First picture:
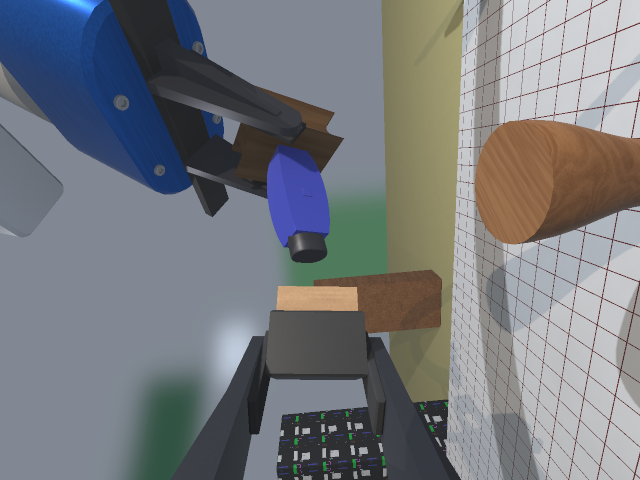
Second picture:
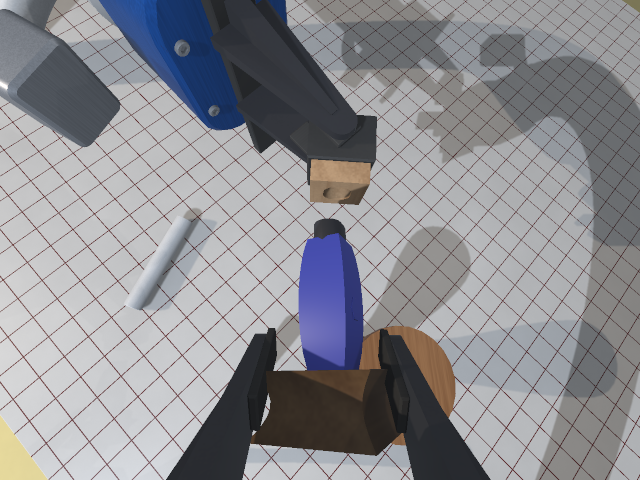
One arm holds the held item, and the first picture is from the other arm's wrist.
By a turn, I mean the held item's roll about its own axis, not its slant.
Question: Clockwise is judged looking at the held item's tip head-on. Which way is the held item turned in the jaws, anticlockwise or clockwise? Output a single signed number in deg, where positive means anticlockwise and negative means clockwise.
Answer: -24

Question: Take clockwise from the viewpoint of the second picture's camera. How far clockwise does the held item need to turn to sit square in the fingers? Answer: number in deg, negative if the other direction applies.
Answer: 24

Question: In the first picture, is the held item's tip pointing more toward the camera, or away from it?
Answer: Toward
